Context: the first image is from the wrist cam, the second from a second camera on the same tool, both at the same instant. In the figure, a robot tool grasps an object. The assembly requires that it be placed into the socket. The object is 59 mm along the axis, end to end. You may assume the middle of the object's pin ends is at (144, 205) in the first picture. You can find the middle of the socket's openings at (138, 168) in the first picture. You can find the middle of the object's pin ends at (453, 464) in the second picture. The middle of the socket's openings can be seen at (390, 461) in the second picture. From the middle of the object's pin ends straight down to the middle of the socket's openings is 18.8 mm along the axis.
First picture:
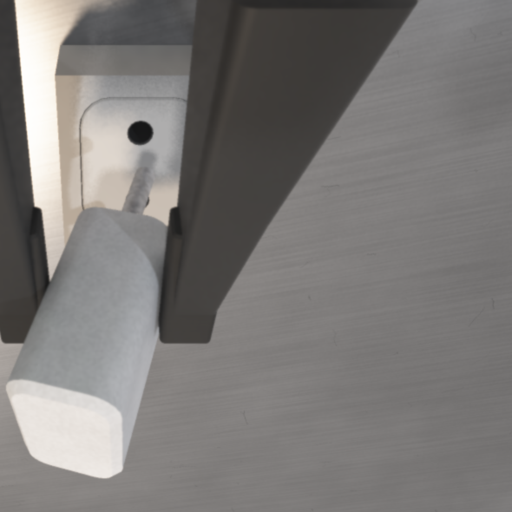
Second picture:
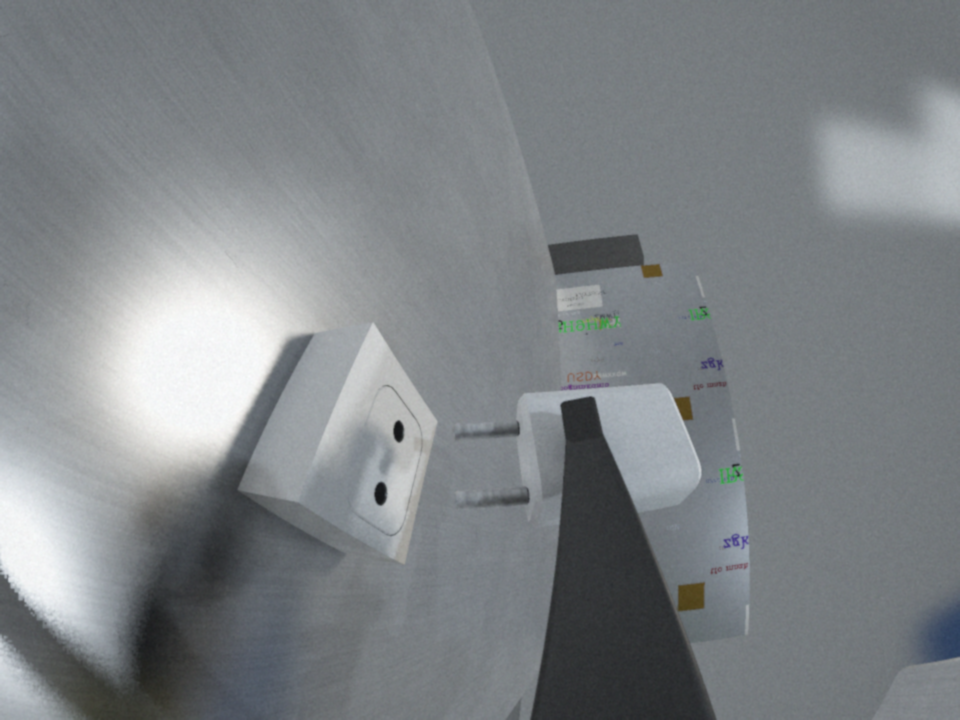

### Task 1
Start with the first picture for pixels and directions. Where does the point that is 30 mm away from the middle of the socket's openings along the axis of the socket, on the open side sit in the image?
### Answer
(144, 237)

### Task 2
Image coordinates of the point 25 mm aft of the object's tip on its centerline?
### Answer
(116, 289)

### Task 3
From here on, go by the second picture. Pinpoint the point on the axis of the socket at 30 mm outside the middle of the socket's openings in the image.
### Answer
(499, 462)

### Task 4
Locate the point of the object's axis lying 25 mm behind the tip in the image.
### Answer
(555, 457)

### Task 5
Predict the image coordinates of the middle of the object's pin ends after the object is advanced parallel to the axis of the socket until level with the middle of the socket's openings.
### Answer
(388, 463)

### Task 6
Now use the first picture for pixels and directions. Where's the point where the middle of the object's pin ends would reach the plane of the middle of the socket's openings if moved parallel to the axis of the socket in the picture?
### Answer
(141, 165)

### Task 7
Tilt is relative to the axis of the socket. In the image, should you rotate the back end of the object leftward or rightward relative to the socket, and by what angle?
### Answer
Rightward, 17°

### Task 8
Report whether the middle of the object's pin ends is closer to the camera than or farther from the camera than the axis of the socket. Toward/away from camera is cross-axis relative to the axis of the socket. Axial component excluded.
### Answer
Closer

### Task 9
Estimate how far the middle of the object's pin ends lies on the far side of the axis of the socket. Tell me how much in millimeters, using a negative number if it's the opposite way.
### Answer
-1

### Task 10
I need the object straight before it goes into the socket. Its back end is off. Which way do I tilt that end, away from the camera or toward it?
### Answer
Toward the camera.

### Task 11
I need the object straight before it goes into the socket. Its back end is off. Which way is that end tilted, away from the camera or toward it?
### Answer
Away from the camera.
